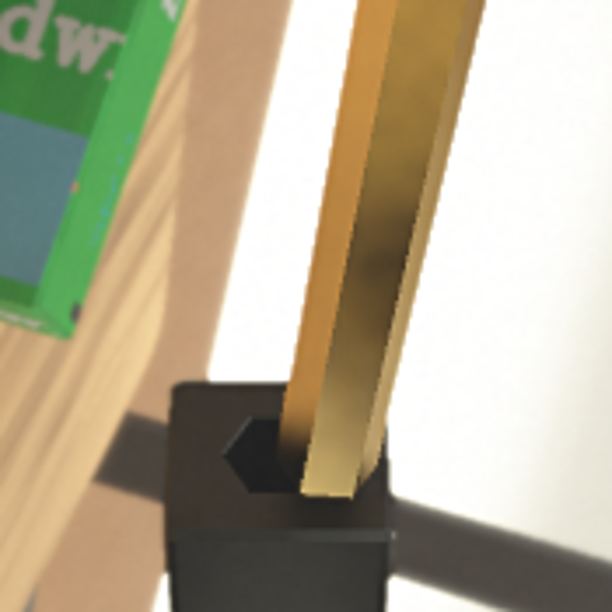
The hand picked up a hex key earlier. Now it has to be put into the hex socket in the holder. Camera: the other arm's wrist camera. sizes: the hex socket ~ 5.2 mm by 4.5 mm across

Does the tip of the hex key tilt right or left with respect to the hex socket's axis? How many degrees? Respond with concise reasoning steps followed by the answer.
Tip at (324, 465)
20 mm back along its center line: (394, 129)
If it were straight, that would be at (334, 137)
The difference has a component of 60.6 px right
At about 25.8 px/mm, that's 60.6 / 25.8 = 2.3 mm
Its tail end leans asin(2.3 / 20) = 7° that way, so its tip points left
So: left, 7 deg
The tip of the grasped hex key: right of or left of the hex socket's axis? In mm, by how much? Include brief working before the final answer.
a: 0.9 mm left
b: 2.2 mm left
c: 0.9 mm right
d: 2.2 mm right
Tip at (324, 465), hex socket at (278, 452)
Gap along the axis ≈ 1.2 mm
Pushed straight in, it lands at (324, 481)
Its miss has a component of 46.6 px right
Scale that way ≈ 21.05 px/mm
Offset = 46.6 / 21.05 = 2.2 mm
So: d
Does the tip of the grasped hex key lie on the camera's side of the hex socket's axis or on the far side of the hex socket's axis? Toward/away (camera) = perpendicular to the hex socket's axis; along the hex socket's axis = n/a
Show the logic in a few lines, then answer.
Tip at (324, 465), hex socket at (278, 452)
Gap along the axis ≈ 1.2 mm
Pushed straight in, it lands at (324, 481)
Its miss has a component of 28.1 px towards the camera
Scale that way ≈ 16.42 px/mm
Offset = 28.1 / 16.42 = 1.7 mm
So: camera's side
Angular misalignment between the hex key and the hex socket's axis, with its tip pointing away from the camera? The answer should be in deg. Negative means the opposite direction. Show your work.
Tip at (324, 465)
20 mm back along its center line: (394, 129)
If it were straight, that would be at (334, 137)
The difference has a component of 12.6 px away from the camera
At about 16.8 px/mm, that's 12.6 / 16.8 = 0.8 mm
Its tail end leans asin(0.8 / 20) = 2° that way, so its tip points towards the camera
So: -2
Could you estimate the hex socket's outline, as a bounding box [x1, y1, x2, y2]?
[227, 417, 329, 489]
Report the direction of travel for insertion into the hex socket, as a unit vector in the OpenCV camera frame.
[0.00, 0.69, 0.72]
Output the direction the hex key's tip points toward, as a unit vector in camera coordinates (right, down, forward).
[-0.12, 0.71, 0.69]
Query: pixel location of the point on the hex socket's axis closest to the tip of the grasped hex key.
(278, 436)
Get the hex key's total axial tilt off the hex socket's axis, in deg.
7 deg
